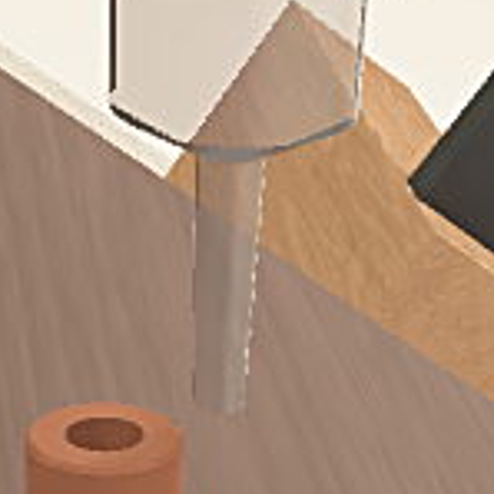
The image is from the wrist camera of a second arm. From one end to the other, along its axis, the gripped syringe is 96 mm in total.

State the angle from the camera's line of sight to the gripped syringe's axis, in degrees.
64.0 degrees
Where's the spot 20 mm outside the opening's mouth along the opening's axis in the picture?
(105, 141)
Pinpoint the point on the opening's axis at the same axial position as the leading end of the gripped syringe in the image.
(104, 418)
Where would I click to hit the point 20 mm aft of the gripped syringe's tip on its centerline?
(232, 114)
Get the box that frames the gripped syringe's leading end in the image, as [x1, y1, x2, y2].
[192, 391, 243, 414]
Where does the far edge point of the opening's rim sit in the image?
(105, 417)
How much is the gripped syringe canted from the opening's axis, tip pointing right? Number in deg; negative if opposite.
-0.6
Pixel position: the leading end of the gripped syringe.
(217, 402)
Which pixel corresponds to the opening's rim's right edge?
(144, 435)
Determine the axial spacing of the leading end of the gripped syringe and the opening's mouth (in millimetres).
1 mm
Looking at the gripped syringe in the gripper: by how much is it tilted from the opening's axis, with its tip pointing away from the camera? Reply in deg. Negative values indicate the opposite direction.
1.8
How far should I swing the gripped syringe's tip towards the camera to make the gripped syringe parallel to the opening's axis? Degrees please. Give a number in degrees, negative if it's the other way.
1.8
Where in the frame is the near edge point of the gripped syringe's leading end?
(218, 414)
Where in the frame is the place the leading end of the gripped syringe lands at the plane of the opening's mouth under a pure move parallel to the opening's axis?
(217, 418)
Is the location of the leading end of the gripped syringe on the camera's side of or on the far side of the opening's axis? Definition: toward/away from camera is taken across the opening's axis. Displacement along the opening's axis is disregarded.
far side
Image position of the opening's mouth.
(104, 434)
